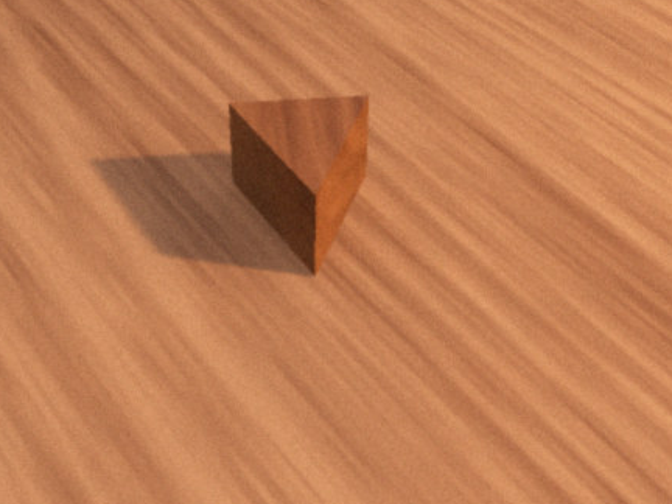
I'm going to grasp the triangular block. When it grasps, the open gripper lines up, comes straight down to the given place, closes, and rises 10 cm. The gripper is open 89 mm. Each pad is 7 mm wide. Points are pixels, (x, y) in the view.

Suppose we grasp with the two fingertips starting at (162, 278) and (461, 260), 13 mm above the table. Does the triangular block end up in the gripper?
No
